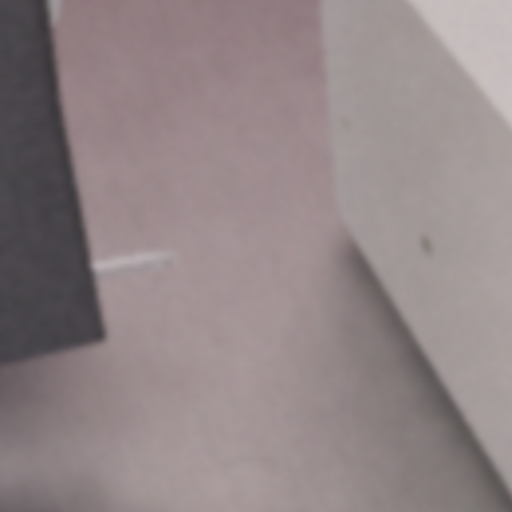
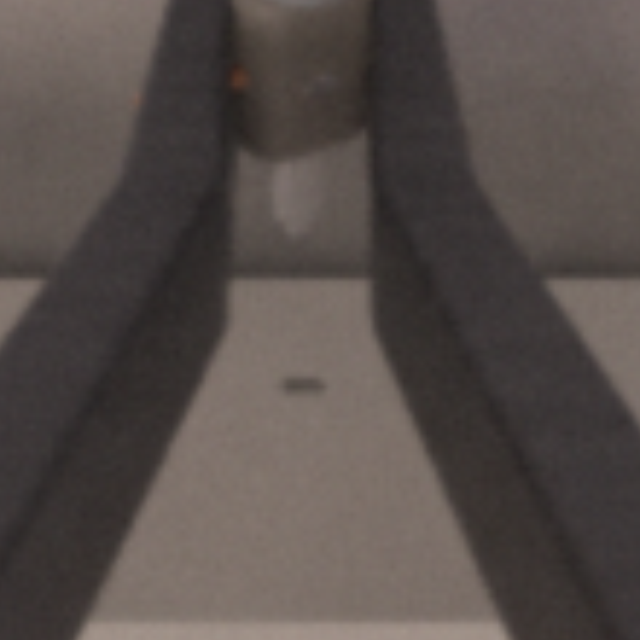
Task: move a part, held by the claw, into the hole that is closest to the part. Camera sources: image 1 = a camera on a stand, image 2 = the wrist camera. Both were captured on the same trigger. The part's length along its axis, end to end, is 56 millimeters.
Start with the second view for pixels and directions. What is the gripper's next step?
Roll the part 28° clockwise, as seen from its tail end. Shift the part 2.4 mm away from the camera. Then slide it straight in.
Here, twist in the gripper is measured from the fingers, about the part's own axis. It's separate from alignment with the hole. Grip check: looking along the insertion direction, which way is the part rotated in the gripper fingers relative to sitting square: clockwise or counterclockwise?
Counterclockwise
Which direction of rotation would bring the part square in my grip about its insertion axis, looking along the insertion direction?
Clockwise
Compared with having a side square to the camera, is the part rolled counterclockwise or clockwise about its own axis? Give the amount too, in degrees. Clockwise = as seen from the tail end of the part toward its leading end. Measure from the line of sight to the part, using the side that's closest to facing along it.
Unclear from this view: somewhere between 2° counterclockwise and 42° counterclockwise. A closer look or another angle would help.
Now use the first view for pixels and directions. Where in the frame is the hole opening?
(426, 244)
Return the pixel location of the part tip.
(177, 256)
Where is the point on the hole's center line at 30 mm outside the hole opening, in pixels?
(102, 293)
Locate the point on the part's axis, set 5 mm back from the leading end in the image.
(122, 266)
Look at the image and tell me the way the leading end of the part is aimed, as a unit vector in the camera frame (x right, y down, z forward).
[0.95, -0.16, 0.25]
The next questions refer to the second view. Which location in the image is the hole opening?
(302, 386)
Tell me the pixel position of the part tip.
(299, 230)
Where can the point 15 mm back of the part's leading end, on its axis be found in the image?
(302, 88)
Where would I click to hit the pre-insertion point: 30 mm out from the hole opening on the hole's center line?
(297, 146)
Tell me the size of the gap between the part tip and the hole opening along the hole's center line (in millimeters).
23.0
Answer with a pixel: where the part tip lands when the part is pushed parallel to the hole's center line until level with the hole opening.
(302, 408)
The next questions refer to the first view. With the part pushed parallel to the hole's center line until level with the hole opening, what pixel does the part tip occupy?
(424, 220)
